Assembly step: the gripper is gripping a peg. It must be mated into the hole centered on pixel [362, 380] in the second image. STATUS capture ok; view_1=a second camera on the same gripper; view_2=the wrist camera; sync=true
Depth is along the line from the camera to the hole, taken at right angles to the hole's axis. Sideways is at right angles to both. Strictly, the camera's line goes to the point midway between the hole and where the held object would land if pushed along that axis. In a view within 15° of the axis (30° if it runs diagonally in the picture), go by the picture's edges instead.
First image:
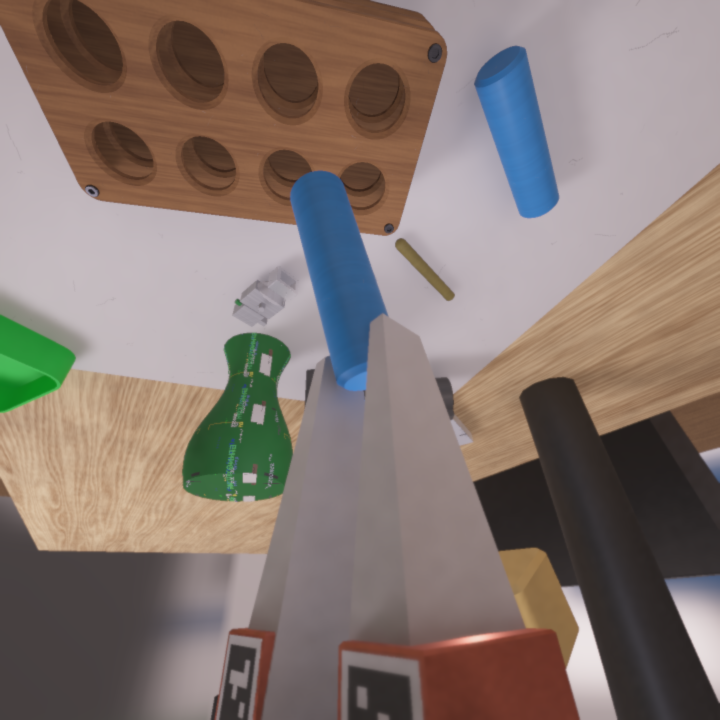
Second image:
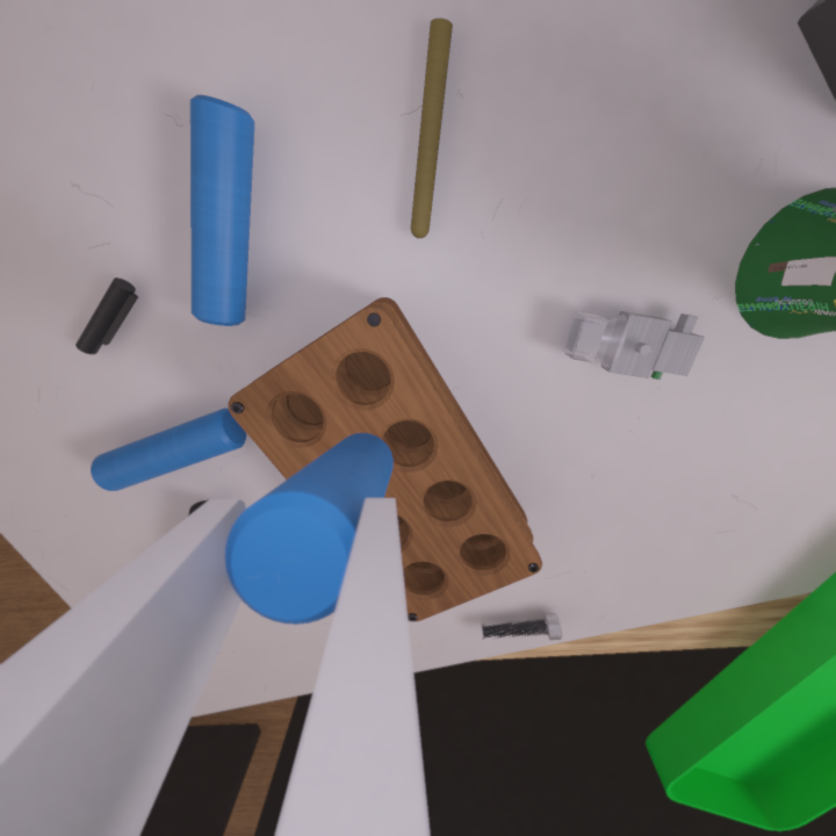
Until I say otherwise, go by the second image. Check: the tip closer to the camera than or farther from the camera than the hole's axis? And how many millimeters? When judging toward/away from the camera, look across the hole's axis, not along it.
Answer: farther, 19.6 mm

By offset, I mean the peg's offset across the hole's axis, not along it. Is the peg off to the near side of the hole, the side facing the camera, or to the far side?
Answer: far

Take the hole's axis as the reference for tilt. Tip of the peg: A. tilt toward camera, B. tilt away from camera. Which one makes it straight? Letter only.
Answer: A
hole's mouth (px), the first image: [362, 189]
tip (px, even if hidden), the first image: [316, 192]
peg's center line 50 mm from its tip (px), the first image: [346, 292]
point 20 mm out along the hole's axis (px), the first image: [364, 211]
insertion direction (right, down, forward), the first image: [-0.05, -0.80, 0.59]
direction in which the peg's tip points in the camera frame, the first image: [-0.26, -0.89, 0.37]
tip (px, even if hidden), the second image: [363, 461]
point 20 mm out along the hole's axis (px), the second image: [352, 396]
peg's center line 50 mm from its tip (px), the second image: [335, 501]
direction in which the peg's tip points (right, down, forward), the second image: [0.00, -0.08, 1.00]
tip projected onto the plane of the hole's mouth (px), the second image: [374, 431]
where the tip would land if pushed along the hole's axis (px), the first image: [318, 163]
